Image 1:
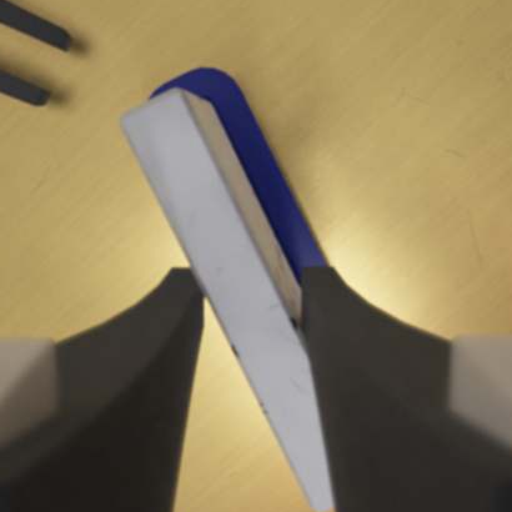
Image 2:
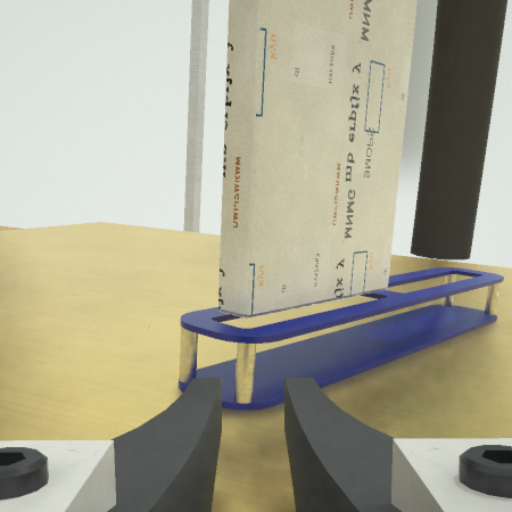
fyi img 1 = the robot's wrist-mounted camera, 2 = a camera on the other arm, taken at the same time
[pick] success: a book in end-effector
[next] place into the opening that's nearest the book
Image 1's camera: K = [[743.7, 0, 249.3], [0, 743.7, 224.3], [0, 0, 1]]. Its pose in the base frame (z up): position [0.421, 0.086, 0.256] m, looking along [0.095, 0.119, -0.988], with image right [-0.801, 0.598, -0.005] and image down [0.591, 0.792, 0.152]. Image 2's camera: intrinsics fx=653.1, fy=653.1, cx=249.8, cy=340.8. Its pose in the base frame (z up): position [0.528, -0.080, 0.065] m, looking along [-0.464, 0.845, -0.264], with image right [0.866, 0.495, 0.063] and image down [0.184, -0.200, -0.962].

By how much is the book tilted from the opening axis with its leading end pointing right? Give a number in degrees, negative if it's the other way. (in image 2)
1
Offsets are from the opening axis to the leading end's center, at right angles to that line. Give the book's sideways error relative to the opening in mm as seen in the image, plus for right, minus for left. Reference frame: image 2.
+0.7 mm
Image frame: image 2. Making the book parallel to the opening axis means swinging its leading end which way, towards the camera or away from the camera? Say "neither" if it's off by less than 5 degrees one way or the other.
neither
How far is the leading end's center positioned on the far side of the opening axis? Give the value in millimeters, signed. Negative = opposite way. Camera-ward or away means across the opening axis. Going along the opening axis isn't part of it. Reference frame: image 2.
0.4
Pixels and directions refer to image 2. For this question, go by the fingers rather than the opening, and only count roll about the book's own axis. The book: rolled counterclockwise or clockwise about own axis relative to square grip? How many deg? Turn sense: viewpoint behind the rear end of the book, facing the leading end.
counterclockwise, 25 degrees
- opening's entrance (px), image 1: (246, 218)
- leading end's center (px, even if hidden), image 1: (246, 221)
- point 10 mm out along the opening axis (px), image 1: (245, 222)
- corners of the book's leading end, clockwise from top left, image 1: (177, 117), (207, 102), (312, 321), (283, 335)
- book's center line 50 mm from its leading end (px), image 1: (247, 249)
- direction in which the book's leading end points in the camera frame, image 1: [-0.01, -0.14, 0.99]
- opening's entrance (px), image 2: (309, 306)
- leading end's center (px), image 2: (312, 299)
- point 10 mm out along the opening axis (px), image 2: (312, 276)
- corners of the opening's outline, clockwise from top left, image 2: (206, 318), (355, 289), (390, 296), (246, 329)
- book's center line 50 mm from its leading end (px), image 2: (324, 139)
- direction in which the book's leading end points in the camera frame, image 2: [-0.05, 0.97, 0.25]
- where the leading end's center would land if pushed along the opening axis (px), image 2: (312, 306)
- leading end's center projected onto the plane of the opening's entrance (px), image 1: (246, 220)
